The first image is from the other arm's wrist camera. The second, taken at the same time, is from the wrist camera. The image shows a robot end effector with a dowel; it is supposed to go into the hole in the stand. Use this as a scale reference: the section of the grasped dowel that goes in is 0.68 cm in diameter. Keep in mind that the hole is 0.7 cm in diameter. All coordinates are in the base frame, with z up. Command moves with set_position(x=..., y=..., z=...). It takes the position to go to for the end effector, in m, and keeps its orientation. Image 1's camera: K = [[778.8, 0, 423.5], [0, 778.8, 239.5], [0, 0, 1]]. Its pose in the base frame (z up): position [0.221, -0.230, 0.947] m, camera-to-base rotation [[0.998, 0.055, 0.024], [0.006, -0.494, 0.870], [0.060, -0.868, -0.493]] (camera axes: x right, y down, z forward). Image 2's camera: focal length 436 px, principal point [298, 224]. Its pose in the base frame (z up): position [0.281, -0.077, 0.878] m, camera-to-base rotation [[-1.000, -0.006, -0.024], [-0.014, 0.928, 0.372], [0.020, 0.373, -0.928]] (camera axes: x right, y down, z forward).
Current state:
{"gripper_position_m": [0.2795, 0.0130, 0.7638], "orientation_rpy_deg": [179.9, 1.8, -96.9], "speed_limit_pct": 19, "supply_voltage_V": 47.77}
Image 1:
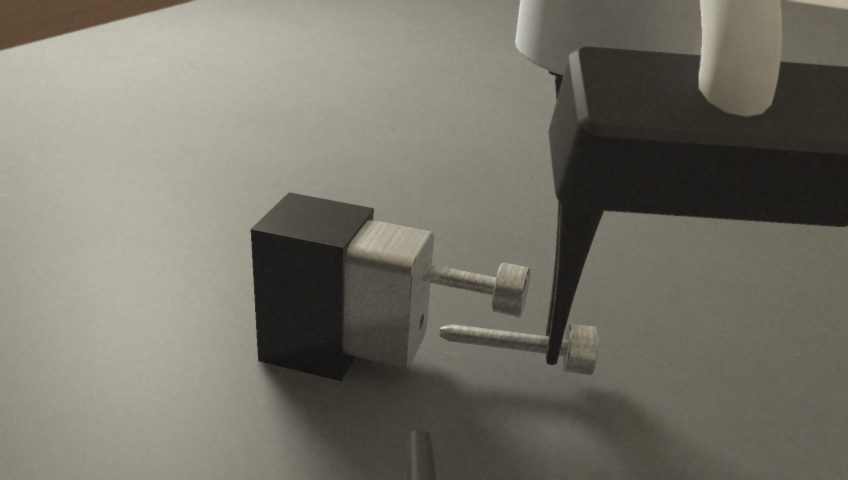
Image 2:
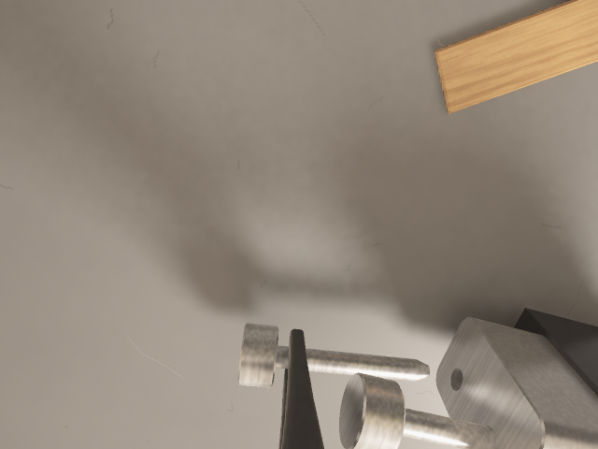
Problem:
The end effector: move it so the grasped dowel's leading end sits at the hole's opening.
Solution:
set_position(x=0.2719, y=0.0121, z=0.7685)

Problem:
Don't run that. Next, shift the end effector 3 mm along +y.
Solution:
set_position(x=0.2795, y=0.0160, z=0.7638)
